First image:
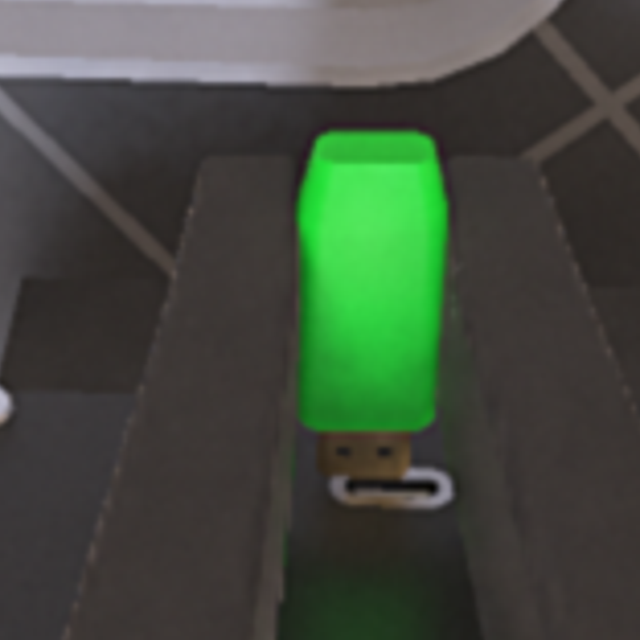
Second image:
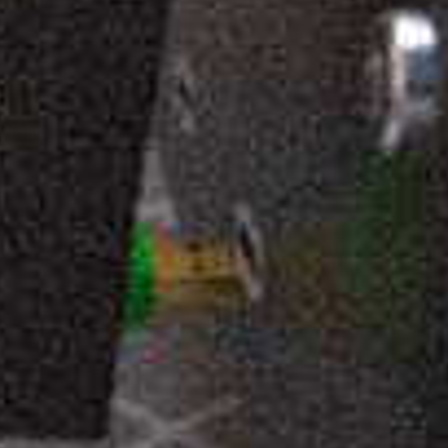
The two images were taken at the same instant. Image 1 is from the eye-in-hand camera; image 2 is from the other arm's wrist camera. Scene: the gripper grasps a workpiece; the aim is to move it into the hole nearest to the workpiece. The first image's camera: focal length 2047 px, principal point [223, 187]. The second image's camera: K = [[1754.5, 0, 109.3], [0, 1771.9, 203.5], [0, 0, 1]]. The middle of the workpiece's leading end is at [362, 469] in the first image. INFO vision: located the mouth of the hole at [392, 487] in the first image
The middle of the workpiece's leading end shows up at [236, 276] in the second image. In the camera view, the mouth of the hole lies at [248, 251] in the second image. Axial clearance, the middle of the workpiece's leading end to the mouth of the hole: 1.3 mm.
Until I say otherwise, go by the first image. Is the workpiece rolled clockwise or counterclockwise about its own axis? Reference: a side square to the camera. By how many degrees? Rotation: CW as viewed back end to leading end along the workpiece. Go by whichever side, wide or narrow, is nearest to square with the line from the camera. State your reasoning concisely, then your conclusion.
Across its leading end, its midline runs from [317, 469] to [408, 470]
Square to the camera, that would run from [317, 467] to [408, 472]
So it's rolled about 3° counterclockwise
So: Counterclockwise, 3 degrees
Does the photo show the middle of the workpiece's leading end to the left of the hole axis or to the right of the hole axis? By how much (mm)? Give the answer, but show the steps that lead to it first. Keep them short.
Leading end at [362, 469], hole at [392, 487]
Gap along the axis ≈ 1.3 mm
Pushed straight in, it lands at [362, 481]
Its miss has a component of 29.7 px left
Scale that way ≈ 11.19 px/mm
Offset = 29.7 / 11.19 = 2.7 mm
So: Left, 2.7 mm
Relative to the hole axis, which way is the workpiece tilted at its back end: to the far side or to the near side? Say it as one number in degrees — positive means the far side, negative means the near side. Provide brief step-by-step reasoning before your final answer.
If it were straight, the workpiece would be seen about 51° from end-on
It's seen about 47° from end-on
Its back end leans 51 - 47 = 4° to the near side, so its leading end points to the far side
So: -4
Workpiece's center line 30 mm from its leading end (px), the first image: [373, 197]
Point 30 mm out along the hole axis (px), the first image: [401, 202]
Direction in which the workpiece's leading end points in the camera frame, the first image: [0.01, 0.81, 0.58]
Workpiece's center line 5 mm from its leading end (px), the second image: [170, 272]
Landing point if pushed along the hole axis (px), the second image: [253, 276]
